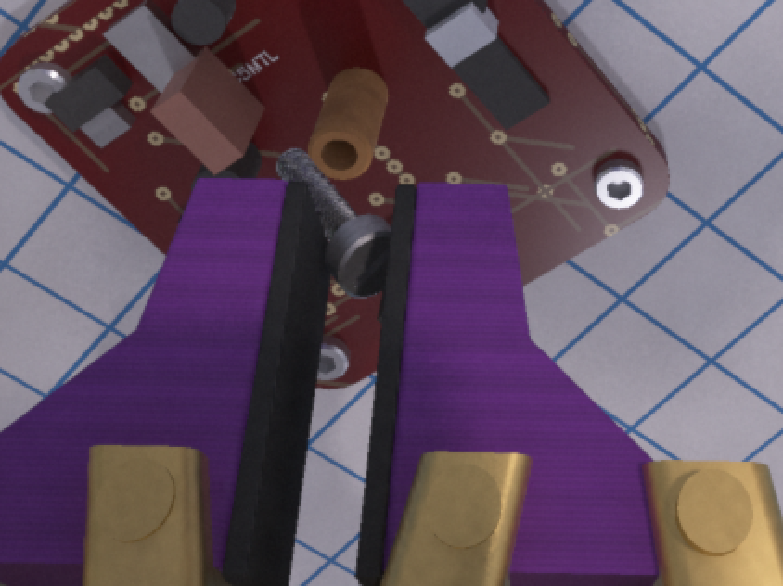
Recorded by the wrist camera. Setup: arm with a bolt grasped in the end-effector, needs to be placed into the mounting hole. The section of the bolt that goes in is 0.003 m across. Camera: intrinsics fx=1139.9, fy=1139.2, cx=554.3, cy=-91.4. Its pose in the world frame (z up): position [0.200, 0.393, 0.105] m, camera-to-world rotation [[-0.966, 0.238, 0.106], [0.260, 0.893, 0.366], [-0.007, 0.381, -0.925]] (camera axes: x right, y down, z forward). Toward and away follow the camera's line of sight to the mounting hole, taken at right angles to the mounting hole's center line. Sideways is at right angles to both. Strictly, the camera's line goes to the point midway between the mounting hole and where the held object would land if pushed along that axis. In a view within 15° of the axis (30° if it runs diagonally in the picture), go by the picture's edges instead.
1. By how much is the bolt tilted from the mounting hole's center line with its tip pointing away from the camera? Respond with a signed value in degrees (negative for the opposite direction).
15
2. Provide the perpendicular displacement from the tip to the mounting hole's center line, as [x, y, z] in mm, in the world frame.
[-1.5, 4.6, 0.0]
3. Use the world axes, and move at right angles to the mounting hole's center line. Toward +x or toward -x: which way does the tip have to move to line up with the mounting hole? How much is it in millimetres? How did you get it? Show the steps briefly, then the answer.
Move to the right ≈ 3.9 mm, along [-0.82, 0.58, 0.00]
Move further from the camera ≈ 2.9 mm, along [0.58, 0.82, 0.00]
x: 3.9 × -0.82 + 2.9 × 0.58 = -1.5 mm
So: -x, 1.5 mm
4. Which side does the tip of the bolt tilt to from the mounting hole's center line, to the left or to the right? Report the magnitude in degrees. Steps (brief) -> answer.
Tip at (291,162)
10 mm back along its center line: (337,219)
If it were straight, that would be at (263,236)
The difference has a component of 63.9 px to the right
At about 12.53 px/mm, that's 63.9 / 12.53 = 5.1 mm
Its tail end leans asin(5.1 / 10) = 31° that way, so its tip points to the left
So: Left, 31°
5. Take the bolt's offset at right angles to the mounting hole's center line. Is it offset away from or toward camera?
Toward
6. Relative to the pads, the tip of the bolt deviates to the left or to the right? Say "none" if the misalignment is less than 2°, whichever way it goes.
Left
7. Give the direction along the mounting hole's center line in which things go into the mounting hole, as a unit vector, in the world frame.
[0.00, 0.00, -1.00]
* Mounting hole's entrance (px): (339,155)
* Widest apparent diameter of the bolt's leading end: 36 px
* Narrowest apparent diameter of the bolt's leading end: 27 px
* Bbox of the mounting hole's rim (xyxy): [321, 139, 357, 170]
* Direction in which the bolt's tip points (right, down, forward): [-0.55, -0.29, 0.78]
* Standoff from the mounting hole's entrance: 7.0 mm
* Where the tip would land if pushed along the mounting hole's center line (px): (308,118)
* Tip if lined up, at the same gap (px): (325,200)
